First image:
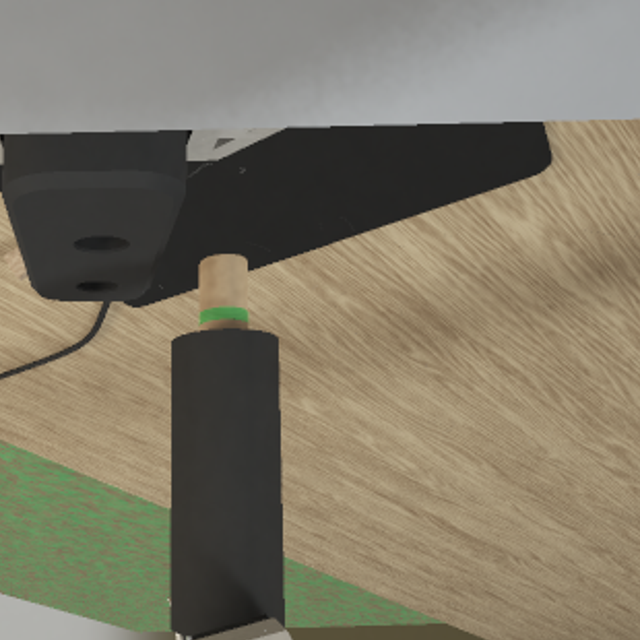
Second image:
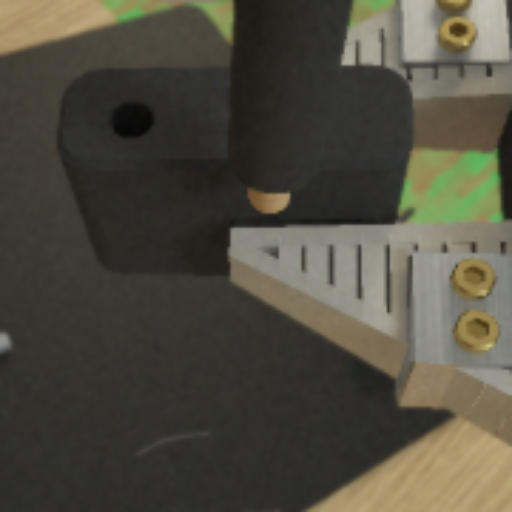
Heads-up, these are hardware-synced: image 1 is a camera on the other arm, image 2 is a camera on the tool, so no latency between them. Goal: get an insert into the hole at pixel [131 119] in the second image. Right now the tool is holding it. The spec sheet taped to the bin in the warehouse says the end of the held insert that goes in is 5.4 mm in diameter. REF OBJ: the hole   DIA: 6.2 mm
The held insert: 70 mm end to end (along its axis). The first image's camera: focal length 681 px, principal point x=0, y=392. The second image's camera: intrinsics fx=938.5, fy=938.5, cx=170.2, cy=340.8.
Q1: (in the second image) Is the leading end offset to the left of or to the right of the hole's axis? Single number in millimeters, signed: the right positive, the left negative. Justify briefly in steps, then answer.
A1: Leading end at x=269, y=197, hole at x=131, y=119
Gap along the axis ≈ 1.9 mm
Pushed straight in, it lands at x=269, y=204
Its miss has a component of 124.5 px to the right
Scale that way ≈ 7.17 px/mm
Offset = 124.5 / 7.17 = 17.4 mm
=> +17.4
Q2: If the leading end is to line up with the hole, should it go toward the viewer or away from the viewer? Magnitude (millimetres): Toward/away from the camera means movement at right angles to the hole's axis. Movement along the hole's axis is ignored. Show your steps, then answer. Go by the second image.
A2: The second image: leading end at x=269, y=197, hole at x=131, y=119
The first image: leading end at x=223, y=261, hole at x=98, y=286
Let g be the gap along the axis, d the offset away from the second image's camera, and s the offset to the right in the second image
s ≈ 17.4 mm
In the second image it looks -13.8 mm out along the axis: 0.63 g + 0.78 d - 0.08 s = -13.8
In the first image it looks -3.0 mm out along the axis: 0.97 g + 0.04 d - 0.24 s = -3.0
Solving: g = 1.9 mm, d = -17.5 mm
=> Away, 17.5 mm
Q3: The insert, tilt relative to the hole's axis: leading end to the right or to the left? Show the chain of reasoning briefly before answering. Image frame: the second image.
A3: Leading end at x=269, y=197
30 mm back along its center line: x=288, y=38
If it were straight, that would be at x=265, y=38
The difference has a component of 22.3 px to the right
At about 9.64 px/mm, that's 22.3 / 9.64 = 2.3 mm
Its rear end leans asin(2.3 / 30) = 4° that way, so its leading end points to the left
=> Left
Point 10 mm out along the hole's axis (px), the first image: x=96, y=352
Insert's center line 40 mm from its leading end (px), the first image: x=226, y=613
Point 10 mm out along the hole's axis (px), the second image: x=121, y=72
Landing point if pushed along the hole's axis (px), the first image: x=223, y=246
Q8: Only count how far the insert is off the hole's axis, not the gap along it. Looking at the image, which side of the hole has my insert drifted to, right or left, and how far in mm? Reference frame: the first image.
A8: Right, 16.1 mm
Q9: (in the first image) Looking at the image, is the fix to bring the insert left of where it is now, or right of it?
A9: The fix is to bring it left.
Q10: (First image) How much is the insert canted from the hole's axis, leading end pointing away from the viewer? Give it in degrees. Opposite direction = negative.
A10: +4
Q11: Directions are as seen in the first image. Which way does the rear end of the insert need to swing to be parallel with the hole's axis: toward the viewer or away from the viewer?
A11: Away
